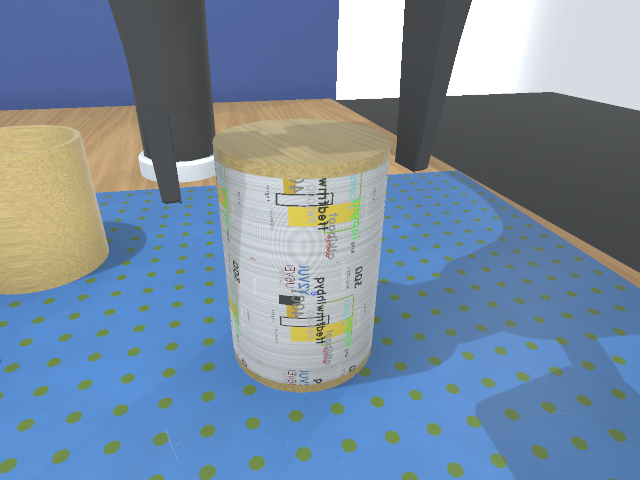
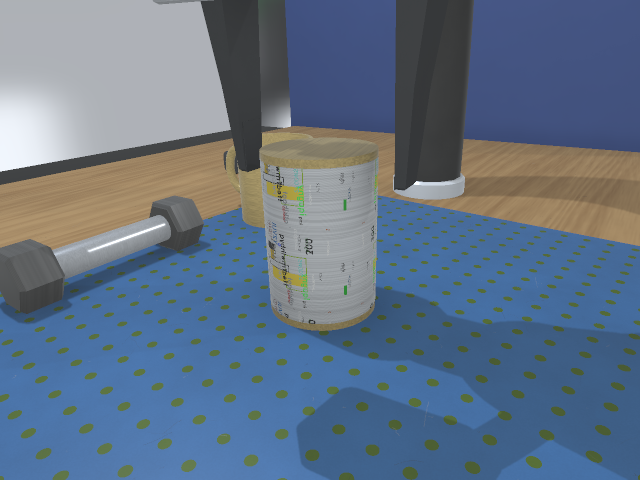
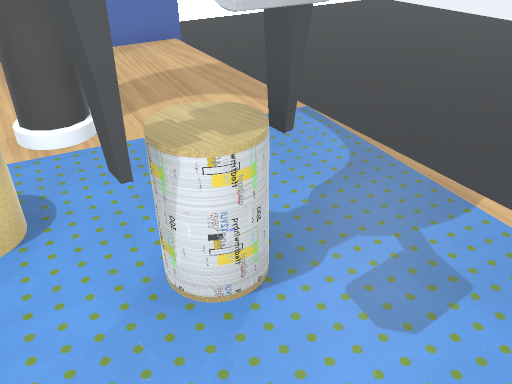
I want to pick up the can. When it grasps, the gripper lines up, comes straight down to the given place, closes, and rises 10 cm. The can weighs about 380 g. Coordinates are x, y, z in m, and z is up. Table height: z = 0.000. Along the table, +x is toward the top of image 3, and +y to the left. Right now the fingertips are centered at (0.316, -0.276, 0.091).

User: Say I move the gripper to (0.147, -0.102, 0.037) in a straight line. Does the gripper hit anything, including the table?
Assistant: Yes
